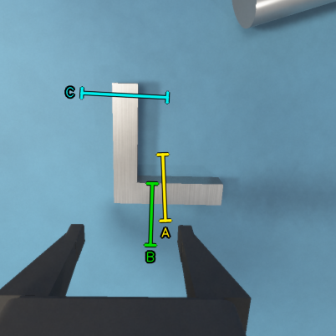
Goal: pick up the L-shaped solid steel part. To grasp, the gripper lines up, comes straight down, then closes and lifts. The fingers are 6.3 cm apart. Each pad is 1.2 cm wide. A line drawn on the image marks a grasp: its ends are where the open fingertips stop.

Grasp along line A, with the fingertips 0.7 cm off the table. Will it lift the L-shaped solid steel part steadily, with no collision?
Yes.
